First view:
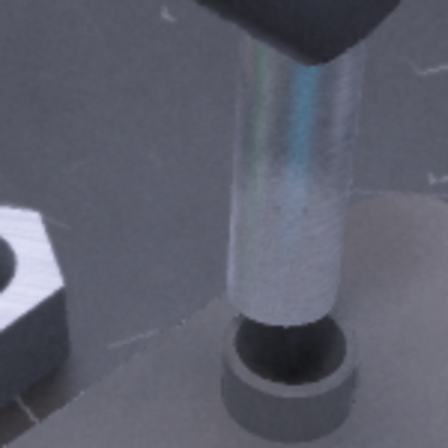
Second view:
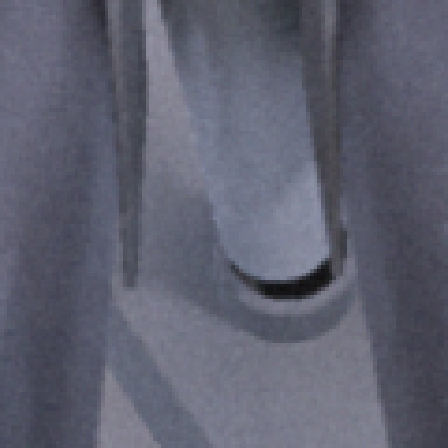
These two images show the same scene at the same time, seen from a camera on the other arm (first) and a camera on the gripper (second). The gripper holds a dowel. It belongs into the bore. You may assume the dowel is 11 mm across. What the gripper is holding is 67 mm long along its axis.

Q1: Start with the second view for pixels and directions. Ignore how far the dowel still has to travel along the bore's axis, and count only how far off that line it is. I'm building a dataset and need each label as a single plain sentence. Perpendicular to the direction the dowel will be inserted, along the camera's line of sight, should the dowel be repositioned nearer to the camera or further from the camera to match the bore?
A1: It should be repositioned further from the camera.

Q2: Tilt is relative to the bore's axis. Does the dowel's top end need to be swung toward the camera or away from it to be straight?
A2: The top end needs to be swung toward the camera.
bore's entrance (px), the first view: (290, 343)
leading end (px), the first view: (281, 291)
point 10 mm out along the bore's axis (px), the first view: (295, 274)
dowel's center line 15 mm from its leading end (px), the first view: (291, 167)
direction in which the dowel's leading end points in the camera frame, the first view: [0.03, 0.79, 0.61]
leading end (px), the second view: (279, 224)
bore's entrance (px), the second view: (287, 243)
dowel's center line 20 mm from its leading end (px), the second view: (257, 119)
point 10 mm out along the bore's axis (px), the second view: (288, 200)
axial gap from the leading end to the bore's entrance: 7.1 mm
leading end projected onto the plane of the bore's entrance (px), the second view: (278, 254)
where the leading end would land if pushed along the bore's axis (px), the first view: (278, 339)

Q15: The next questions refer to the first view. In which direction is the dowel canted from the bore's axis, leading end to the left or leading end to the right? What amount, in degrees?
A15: 1° left
